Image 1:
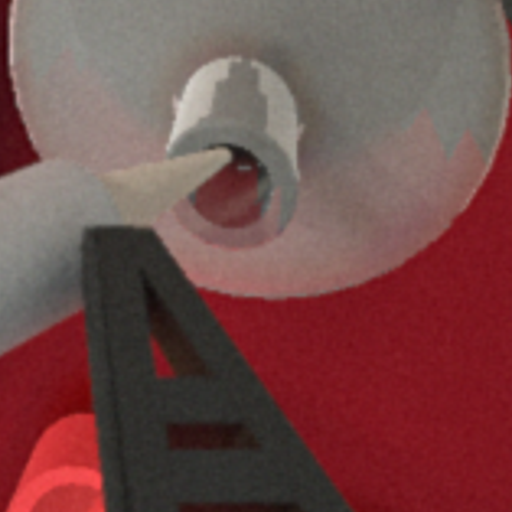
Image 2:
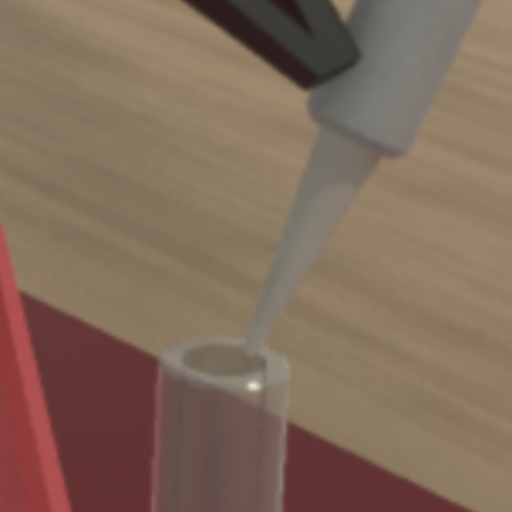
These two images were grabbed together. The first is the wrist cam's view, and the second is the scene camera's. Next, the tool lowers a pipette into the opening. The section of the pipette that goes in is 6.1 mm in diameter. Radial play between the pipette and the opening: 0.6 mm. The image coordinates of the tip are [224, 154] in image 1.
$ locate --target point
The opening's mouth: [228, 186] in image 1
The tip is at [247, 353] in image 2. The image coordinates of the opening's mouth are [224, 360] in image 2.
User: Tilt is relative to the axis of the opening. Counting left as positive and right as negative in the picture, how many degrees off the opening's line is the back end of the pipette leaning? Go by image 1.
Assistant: 27°
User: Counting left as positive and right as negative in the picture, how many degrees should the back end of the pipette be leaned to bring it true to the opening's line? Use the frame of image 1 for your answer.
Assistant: -27°
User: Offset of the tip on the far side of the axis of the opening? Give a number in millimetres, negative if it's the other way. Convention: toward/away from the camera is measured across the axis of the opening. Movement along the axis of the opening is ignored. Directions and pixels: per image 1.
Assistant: -3.3
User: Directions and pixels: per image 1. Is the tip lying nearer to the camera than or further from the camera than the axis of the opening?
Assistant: nearer
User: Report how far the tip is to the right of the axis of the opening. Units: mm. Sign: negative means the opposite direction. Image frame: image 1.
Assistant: -0.7
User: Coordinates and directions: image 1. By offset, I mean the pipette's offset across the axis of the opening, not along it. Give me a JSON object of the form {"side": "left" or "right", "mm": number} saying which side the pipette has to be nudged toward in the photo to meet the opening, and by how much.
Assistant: {"side": "right", "mm": 0.7}
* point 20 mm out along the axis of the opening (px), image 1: [214, 289]
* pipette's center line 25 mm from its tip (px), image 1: [38, 244]
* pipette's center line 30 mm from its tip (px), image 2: [400, 38]
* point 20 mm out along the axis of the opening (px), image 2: [235, 142]
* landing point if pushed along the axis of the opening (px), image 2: [246, 373]
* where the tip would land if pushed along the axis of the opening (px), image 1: [225, 147]
